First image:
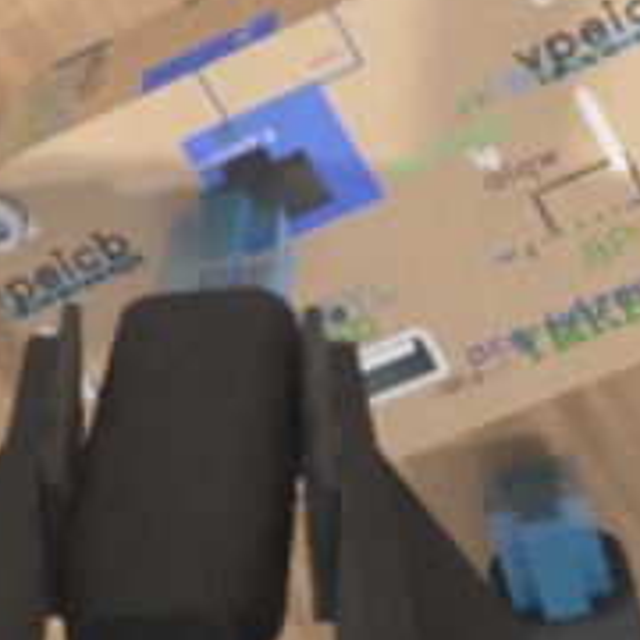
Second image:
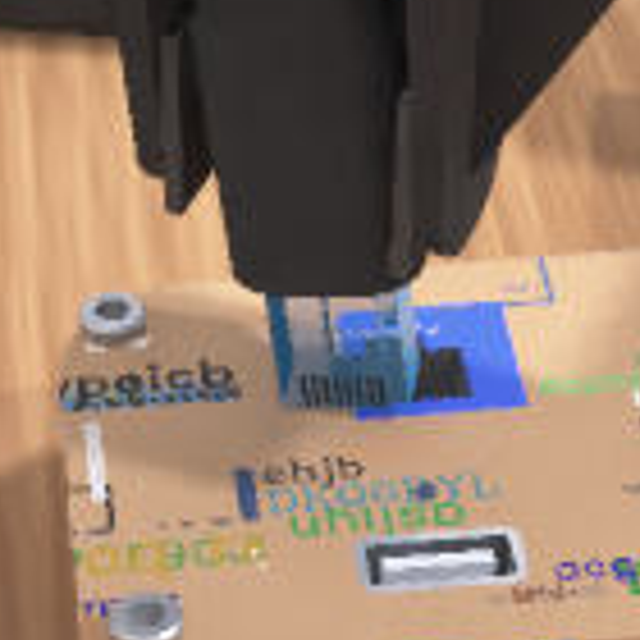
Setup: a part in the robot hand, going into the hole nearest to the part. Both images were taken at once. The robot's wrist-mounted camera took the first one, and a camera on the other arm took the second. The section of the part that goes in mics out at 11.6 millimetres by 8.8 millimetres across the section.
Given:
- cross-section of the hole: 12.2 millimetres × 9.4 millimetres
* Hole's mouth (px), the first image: (266, 198)
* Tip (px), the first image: (233, 235)
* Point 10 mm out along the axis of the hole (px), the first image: (267, 262)
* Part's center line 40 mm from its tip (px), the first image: (169, 581)
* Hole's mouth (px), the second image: (400, 376)
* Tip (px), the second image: (351, 386)
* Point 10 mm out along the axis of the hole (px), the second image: (403, 289)
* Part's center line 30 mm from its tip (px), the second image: (313, 110)
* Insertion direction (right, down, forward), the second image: [0.03, 0.71, 0.70]
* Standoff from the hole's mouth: 0.8 mm
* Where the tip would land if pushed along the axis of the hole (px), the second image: (351, 393)
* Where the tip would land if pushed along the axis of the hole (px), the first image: (233, 230)
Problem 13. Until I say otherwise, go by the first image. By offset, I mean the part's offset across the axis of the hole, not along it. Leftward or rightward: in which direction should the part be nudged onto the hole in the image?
Rightward
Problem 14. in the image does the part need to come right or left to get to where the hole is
right
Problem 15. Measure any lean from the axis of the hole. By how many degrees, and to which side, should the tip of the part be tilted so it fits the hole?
6.5° to the left
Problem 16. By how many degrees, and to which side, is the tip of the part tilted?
6.5° to the right
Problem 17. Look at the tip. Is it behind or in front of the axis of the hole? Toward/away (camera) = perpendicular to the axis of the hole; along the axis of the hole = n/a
Behind
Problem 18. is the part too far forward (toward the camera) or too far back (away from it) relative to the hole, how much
too far back, 3.9 mm
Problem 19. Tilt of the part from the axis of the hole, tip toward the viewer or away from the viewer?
Toward
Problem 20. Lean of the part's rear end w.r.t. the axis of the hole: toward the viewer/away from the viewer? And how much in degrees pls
Away, 1.8°
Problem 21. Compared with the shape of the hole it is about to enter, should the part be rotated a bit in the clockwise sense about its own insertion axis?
No
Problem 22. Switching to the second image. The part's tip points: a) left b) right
b
